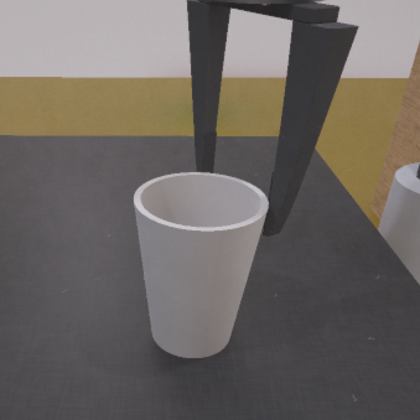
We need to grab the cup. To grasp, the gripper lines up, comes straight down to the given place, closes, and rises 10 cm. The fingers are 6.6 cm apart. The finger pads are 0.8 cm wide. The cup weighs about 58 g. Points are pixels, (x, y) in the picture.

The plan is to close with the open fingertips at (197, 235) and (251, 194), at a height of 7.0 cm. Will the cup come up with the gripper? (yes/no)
yes
